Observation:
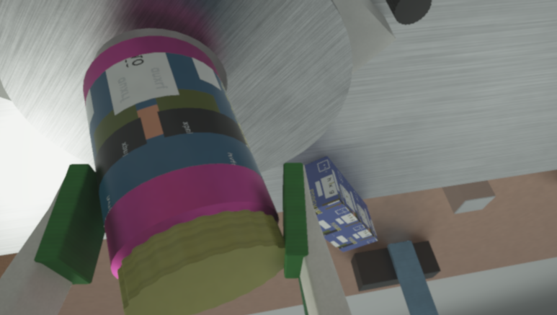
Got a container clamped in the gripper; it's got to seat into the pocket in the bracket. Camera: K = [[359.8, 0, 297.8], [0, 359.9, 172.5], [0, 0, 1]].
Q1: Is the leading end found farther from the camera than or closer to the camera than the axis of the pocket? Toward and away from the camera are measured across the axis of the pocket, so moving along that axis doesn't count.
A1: closer
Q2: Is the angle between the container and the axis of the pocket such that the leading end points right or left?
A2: left
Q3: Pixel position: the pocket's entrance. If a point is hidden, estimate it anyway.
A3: [163, 83]
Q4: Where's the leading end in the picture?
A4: [155, 87]
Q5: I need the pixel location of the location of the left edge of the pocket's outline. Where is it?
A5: [92, 75]
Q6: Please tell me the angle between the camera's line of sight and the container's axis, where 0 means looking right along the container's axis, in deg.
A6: 43
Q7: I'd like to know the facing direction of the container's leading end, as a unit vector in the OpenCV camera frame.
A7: [-0.39, -0.80, 0.47]
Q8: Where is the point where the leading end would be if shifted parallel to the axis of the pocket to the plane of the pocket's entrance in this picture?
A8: [155, 74]
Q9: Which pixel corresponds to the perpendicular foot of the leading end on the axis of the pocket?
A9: [163, 96]
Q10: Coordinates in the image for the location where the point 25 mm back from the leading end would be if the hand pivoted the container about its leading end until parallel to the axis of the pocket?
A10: [153, 131]
